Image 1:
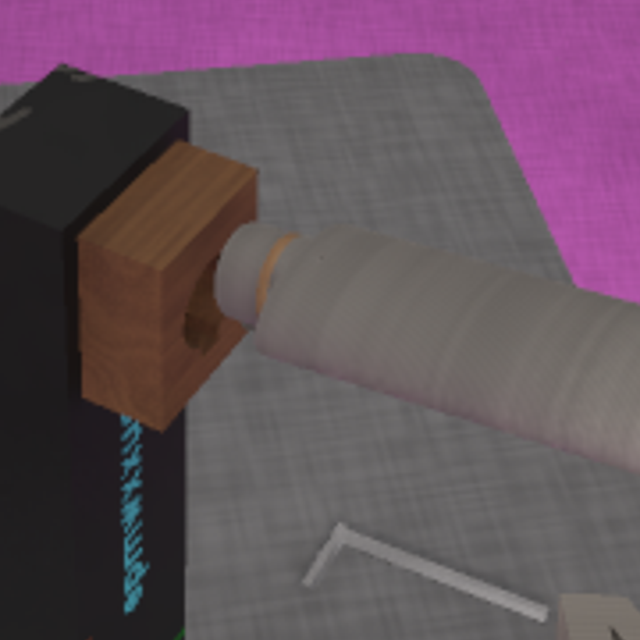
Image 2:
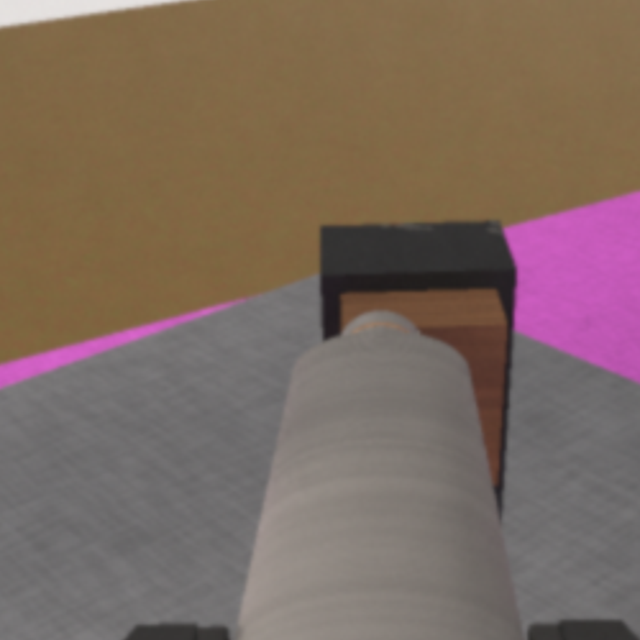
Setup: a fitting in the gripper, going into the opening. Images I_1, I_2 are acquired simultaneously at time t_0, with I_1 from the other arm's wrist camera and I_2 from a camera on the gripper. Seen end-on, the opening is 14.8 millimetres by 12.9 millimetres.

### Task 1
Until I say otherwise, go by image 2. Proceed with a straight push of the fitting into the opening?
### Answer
No. Swing the fitting's tail end 9° away from the camera, pivoting on its leading end. Shift the fitting 4.8 mm right and 13.9 mm away from the camera. Then slide it straight in.
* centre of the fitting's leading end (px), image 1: [241, 268]
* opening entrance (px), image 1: [210, 300]
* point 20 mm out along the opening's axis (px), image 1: [353, 357]
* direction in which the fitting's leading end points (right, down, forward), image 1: [-0.86, -0.19, 0.47]
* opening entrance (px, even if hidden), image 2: [423, 410]
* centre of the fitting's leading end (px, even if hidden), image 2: [380, 352]
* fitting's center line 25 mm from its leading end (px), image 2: [380, 421]
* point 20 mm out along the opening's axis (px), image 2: [435, 486]
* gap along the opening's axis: 7.7 mm
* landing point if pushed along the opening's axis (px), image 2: [378, 327]
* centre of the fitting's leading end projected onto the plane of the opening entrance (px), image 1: [184, 246]

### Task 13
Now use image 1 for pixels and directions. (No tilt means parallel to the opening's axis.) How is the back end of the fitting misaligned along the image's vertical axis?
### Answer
Tilted up
